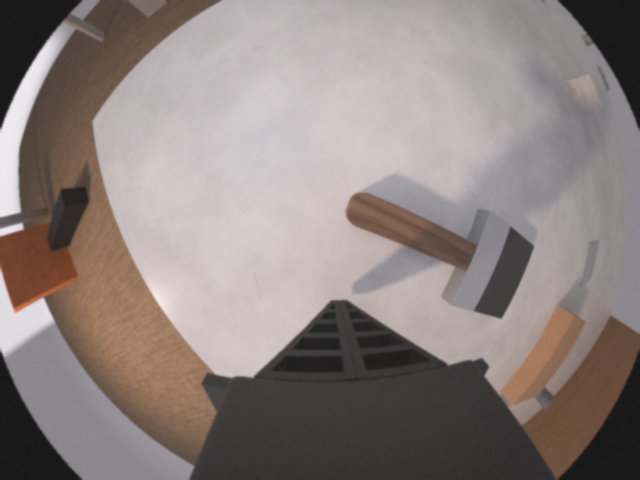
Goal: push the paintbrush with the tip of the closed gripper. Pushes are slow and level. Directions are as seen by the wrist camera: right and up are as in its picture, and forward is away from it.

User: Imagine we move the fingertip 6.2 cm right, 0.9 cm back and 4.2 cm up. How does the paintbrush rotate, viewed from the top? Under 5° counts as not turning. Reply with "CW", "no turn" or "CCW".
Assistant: CW
